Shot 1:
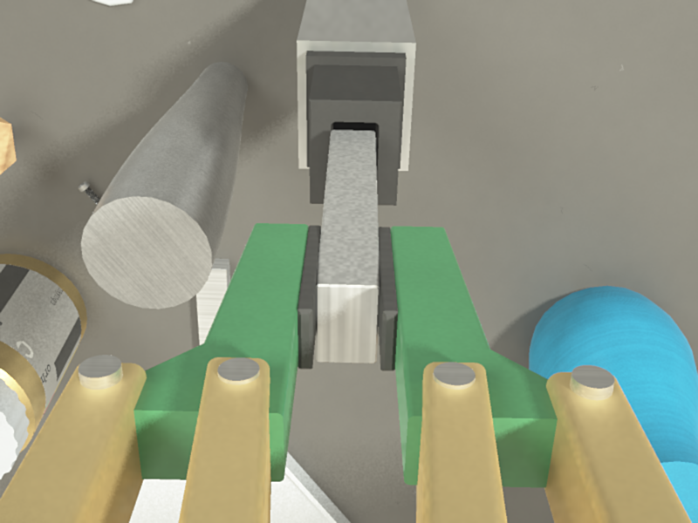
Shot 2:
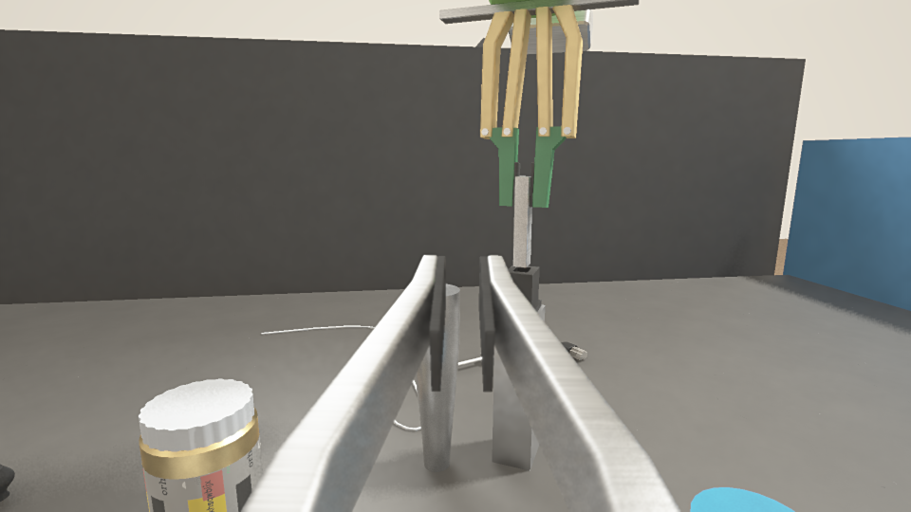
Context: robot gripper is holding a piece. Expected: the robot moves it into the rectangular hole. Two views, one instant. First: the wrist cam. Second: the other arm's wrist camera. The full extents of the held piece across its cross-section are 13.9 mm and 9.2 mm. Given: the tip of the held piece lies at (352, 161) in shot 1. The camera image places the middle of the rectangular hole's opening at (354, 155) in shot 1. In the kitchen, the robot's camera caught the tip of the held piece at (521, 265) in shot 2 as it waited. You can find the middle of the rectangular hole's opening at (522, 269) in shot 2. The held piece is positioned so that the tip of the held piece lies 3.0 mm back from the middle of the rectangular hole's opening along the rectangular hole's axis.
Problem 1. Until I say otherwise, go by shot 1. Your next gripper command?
It's lined up and straight, so guide it straight in.
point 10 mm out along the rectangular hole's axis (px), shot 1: (354, 174)
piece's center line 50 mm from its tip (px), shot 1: (348, 289)
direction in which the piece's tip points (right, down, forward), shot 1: [0.02, -0.51, 0.86]
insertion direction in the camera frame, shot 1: [0.01, -0.51, 0.86]
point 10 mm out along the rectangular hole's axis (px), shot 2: (522, 255)
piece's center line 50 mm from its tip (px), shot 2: (523, 191)
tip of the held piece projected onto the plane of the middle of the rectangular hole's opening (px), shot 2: (521, 269)
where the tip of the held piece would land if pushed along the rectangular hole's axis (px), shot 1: (352, 155)
